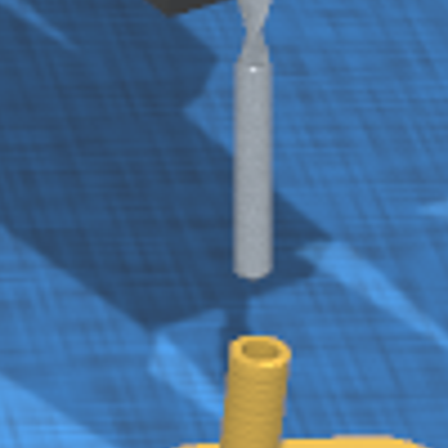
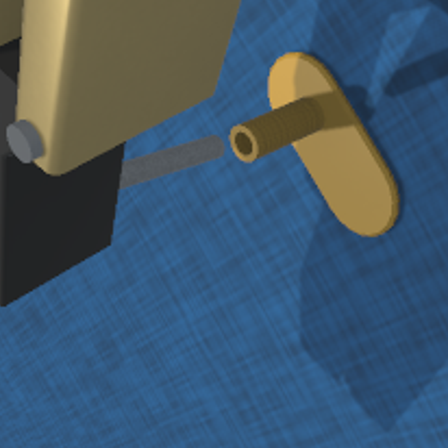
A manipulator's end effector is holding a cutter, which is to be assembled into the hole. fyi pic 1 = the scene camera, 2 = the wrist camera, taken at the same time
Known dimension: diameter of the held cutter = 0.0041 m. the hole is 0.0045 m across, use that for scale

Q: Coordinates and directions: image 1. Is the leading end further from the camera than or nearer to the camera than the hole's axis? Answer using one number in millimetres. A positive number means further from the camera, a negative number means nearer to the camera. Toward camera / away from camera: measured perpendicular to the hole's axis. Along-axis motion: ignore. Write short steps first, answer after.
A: Image 1: leading end at (252, 273), hole at (260, 350)
Image 2: leading end at (217, 145), hole at (243, 143)
Let g be the gap along the axis, d the offset away from image 1's camera, and s the offset to the right in image 1
s ≈ -1.9 mm
In image 1 it looks 8.8 mm out along the axis: 0.85 g + 0.52 d = 8.8
In image 2 it looks 4.2 mm out along the axis: 0.77 g - 0.63 d + 0.07 s = 4.2
Solving: g = 8.3 mm, d = 3.3 mm
=> 3.3
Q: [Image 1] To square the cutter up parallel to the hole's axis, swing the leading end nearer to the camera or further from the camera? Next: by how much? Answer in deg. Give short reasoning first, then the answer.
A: If it were straight, the cutter would be seen about 59° from end-on
It's seen about 66° from end-on
Its tail end leans 66 - 59 = 7° further from the camera, so its leading end points nearer to the camera
=> further, 7°
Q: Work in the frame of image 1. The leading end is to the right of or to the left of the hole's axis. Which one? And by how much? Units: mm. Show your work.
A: Leading end at (252, 273), hole at (260, 350)
Gap along the axis ≈ 8.3 mm
Pushed straight in, it lands at (246, 334)
Its miss has a component of 16.2 px to the left
Scale that way ≈ 8.63 px/mm
Offset = 16.2 / 8.63 = 1.9 mm
=> left, 1.9 mm
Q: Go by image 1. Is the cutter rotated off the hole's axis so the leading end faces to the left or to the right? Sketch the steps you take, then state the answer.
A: Leading end at (252, 273)
30 mm back along its center line: (253, 32)
If it were straight, that would be at (278, 45)
The difference has a component of 26.2 px to the left
At about 8.86 px/mm, that's 26.2 / 8.86 = 3.0 mm
Its tail end leans asin(3.0 / 30) = 6° that way, so its leading end points to the right
=> right
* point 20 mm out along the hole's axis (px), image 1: (277, 201)
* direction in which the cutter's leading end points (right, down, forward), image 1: [0.03, 0.92, 0.40]
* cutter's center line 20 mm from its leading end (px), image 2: (132, 172)
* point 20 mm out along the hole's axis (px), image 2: (159, 181)
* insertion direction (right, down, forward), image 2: [0.80, -0.45, 0.40]
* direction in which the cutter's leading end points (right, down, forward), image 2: [0.78, -0.37, 0.51]
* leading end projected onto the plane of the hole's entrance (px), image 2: (251, 131)
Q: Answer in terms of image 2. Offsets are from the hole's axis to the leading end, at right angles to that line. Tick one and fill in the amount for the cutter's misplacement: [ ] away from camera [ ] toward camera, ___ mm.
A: Toward camera, 3.5 mm
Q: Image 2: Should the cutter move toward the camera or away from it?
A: away
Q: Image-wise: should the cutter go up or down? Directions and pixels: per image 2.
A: Down
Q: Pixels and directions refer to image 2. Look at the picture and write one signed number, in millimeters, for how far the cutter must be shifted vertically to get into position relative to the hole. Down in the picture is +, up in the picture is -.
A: +1.5 mm
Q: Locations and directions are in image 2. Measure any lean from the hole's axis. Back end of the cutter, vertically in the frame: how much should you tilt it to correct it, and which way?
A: 5°, down
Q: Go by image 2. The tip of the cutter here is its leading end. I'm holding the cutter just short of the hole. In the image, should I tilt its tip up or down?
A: Up
